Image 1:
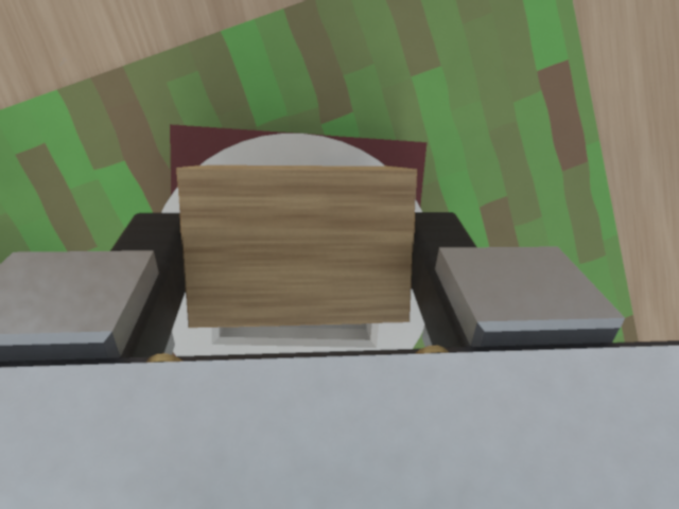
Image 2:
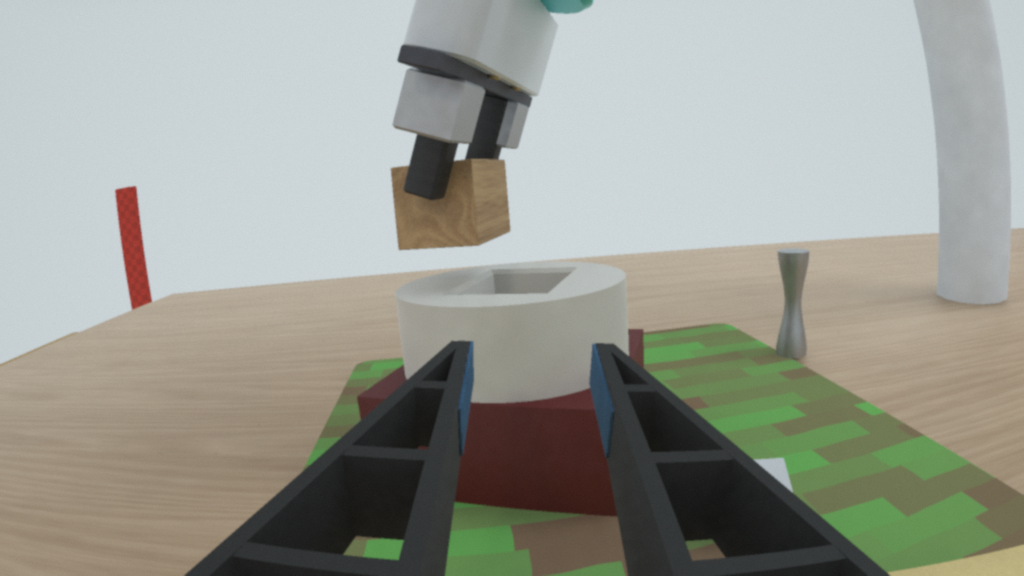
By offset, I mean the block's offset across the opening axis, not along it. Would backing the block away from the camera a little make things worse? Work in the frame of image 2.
Yes
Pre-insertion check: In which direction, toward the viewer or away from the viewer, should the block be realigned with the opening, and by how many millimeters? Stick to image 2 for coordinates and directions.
Toward the viewer, 8.0 mm
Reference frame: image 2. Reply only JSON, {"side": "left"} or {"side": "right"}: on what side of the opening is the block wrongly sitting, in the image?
{"side": "left"}
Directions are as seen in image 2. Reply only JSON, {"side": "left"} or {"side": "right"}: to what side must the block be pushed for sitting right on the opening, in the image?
{"side": "right"}
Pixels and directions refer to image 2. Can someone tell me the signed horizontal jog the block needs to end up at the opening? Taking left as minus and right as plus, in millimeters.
+22.5 mm
